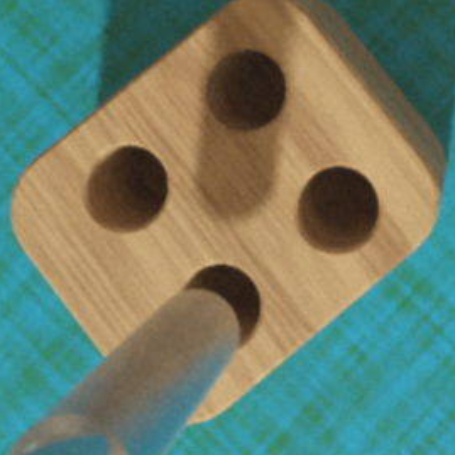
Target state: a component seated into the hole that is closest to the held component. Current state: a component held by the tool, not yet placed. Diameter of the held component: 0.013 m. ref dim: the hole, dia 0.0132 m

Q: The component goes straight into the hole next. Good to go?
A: Yes. It's lined up and straight, so push it straight in.

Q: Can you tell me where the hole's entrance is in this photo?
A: [218, 307]

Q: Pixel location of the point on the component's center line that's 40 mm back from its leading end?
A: [99, 444]

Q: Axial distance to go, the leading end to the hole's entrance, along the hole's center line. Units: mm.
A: 13.3 mm

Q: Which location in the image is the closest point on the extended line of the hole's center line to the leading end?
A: [196, 332]

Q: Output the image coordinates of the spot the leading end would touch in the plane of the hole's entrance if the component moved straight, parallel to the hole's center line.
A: [219, 307]
